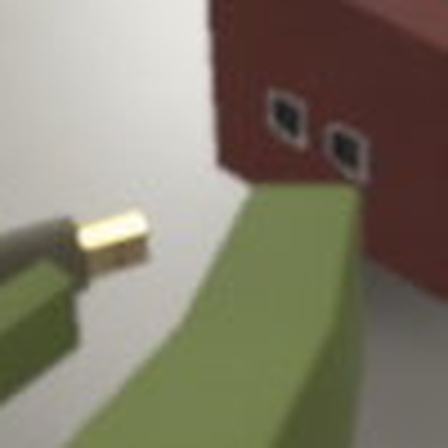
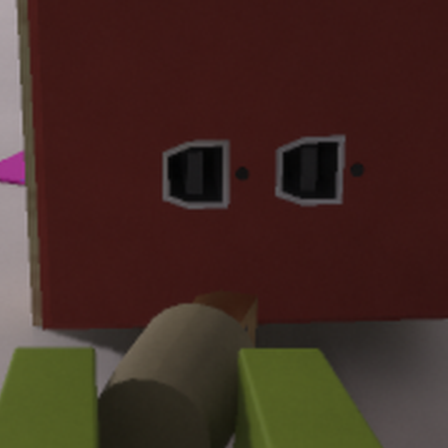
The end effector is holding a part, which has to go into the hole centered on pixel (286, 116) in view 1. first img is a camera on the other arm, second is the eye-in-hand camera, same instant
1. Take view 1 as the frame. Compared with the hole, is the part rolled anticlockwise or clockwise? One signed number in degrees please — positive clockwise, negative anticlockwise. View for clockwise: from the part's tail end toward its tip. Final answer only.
2.2
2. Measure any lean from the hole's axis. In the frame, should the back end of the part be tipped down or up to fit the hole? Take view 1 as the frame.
down
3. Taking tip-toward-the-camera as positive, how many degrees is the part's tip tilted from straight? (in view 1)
15.2 degrees
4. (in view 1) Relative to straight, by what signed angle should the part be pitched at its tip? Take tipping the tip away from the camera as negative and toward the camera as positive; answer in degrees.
-15.2°
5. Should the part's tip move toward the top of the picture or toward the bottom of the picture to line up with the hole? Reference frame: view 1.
Up
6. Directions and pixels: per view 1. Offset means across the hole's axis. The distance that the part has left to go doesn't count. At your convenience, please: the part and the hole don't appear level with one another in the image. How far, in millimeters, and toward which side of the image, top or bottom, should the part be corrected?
Toward the top, 5.1 mm
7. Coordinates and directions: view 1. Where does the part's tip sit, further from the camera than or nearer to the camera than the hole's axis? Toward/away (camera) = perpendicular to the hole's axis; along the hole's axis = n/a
Further
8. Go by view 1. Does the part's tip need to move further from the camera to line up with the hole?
No
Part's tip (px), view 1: (141, 233)
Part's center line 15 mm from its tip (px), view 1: (63, 257)
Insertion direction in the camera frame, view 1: [0.67, -0.41, 0.62]
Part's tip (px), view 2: (226, 320)
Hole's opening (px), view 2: (195, 175)
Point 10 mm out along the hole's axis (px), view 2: (201, 196)
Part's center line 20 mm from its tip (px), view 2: (179, 394)
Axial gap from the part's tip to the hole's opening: 37.8 mm
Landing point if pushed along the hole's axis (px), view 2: (198, 218)
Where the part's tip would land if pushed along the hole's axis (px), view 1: (288, 145)
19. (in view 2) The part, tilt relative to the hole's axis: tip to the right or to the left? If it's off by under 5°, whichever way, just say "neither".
Right
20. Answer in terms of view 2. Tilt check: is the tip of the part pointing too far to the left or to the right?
right
